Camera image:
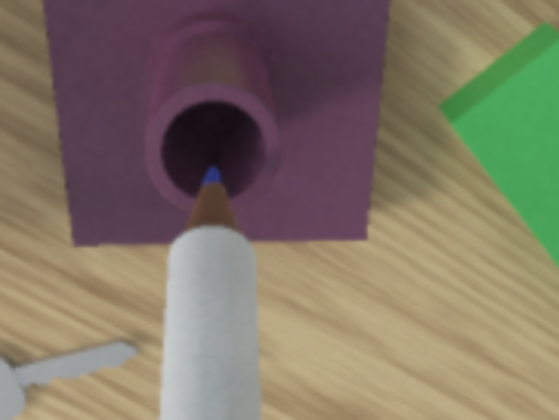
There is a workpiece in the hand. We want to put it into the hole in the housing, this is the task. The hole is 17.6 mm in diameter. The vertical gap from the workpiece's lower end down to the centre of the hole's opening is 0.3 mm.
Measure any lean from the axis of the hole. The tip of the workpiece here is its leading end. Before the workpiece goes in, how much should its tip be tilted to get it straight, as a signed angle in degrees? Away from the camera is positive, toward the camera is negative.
+16°

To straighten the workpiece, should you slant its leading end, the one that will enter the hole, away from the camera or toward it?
away

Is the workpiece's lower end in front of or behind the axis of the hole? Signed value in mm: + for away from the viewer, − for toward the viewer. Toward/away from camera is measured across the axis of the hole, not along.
3.0

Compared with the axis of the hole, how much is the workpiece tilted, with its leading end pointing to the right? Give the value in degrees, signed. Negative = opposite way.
1

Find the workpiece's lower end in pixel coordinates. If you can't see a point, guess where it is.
(213, 170)

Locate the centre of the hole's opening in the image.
(213, 152)

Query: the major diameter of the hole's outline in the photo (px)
105 px

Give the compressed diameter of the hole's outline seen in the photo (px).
101 px

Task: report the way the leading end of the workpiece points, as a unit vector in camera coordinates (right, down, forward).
[0.02, -0.78, 0.63]

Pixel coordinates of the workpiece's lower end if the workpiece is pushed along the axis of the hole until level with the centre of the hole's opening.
(213, 169)

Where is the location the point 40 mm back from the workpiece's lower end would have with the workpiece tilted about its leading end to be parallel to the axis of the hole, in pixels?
(216, 289)
